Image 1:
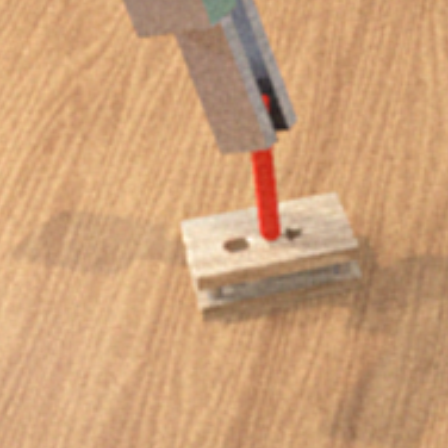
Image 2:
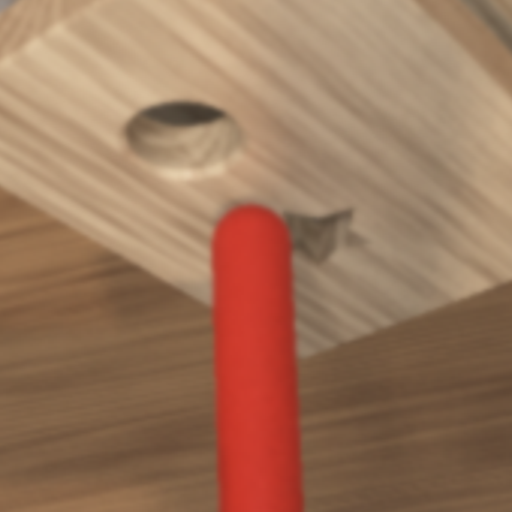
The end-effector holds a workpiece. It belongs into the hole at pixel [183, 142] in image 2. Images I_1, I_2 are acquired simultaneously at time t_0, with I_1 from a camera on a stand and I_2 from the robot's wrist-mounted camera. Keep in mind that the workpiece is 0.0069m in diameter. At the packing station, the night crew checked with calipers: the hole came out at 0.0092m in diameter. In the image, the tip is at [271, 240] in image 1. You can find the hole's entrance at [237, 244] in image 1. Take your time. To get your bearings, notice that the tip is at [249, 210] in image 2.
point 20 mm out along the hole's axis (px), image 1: [228, 189]
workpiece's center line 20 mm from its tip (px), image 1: [265, 185]
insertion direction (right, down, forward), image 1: [0.08, 0.87, 0.49]
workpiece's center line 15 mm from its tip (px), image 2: [256, 369]
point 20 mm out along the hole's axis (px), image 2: [183, 369]
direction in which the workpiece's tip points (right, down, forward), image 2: [-0.03, -0.96, 0.28]
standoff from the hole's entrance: 0.2 mm
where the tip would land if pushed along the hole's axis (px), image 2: [249, 208]
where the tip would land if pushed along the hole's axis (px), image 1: [271, 240]
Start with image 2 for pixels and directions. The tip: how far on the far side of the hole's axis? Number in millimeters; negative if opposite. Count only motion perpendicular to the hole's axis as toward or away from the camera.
9.4
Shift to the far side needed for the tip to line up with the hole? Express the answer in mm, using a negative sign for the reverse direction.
-9.4
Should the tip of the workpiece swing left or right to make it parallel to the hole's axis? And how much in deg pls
1° right
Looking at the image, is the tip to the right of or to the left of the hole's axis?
right
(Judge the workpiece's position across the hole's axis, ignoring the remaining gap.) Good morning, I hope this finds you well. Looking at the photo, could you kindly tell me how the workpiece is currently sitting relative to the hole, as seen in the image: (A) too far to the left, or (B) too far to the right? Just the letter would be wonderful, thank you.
B
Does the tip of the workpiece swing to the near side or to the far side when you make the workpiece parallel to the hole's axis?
far side
